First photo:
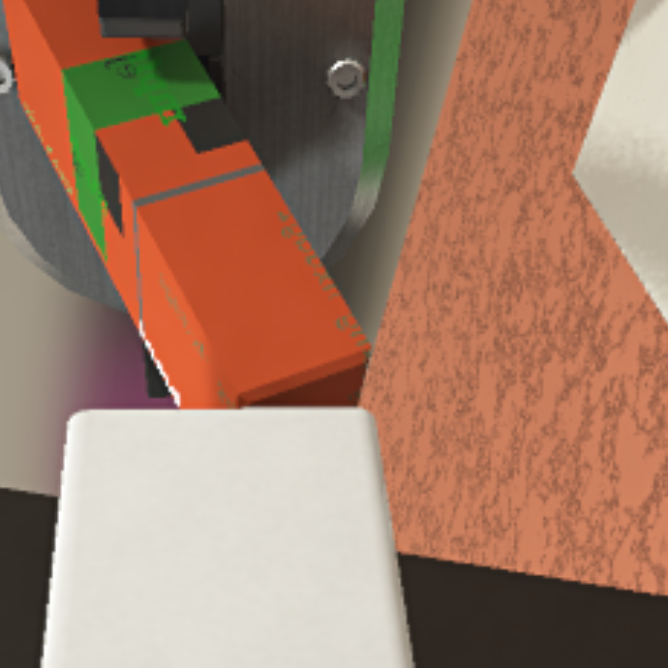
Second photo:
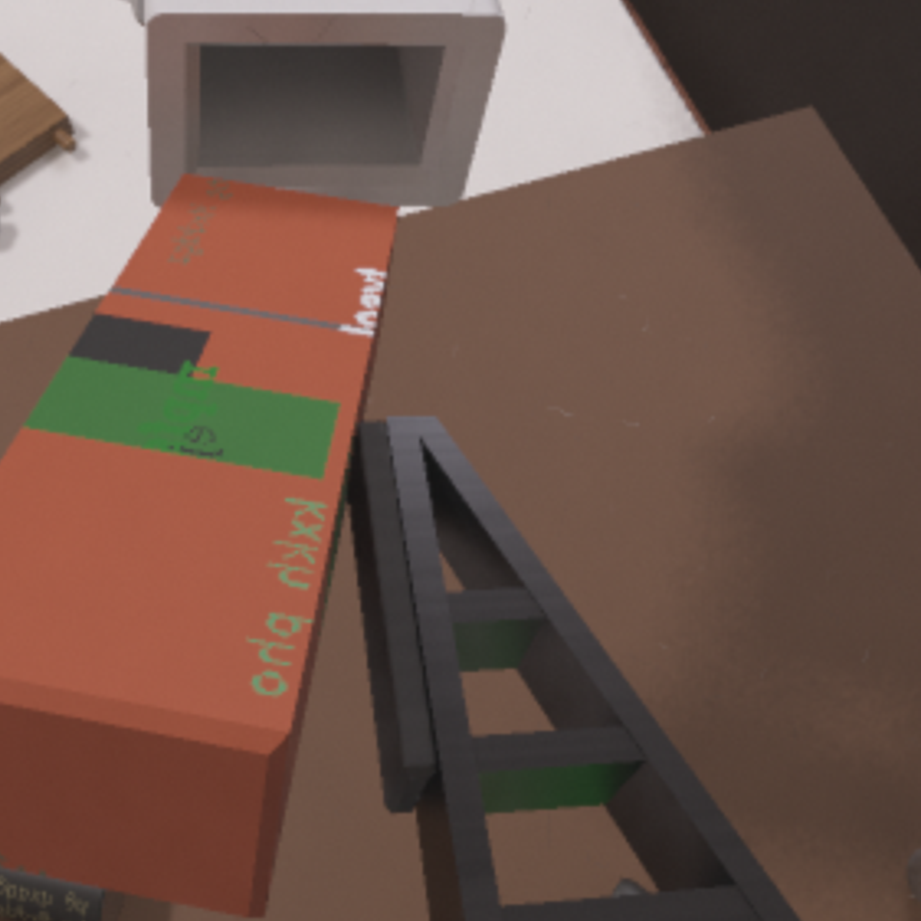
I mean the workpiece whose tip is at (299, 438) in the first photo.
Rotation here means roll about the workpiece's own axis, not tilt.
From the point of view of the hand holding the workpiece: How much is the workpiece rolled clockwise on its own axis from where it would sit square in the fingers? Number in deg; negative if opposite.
4

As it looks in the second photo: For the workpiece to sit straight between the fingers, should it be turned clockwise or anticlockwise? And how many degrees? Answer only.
anticlockwise, 4 degrees

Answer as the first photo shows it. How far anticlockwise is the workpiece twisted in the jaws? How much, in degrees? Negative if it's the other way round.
4

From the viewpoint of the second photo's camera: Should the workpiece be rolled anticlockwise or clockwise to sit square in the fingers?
anticlockwise

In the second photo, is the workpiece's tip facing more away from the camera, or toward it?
away
